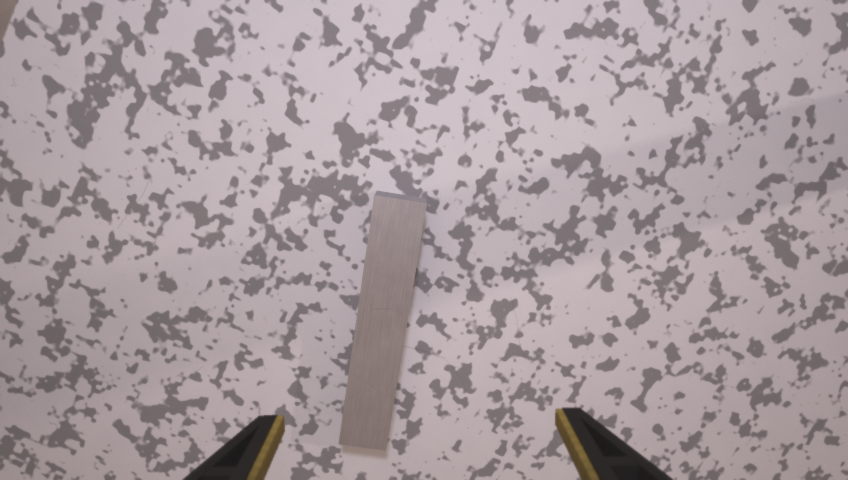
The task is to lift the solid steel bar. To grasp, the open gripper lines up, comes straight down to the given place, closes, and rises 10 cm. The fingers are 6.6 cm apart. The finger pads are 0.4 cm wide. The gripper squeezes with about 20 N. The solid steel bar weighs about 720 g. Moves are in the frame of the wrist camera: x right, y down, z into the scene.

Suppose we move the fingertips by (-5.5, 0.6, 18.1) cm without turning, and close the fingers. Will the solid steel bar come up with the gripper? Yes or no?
No

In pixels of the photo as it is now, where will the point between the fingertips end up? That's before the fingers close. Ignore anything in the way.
(330, 323)

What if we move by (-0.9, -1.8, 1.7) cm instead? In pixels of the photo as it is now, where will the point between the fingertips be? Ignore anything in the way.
(386, 332)

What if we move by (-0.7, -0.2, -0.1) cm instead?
(390, 414)

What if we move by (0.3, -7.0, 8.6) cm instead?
(429, 176)

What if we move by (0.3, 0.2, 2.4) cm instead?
(432, 398)

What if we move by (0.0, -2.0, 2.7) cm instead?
(420, 320)

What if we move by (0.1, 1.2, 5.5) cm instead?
(424, 399)
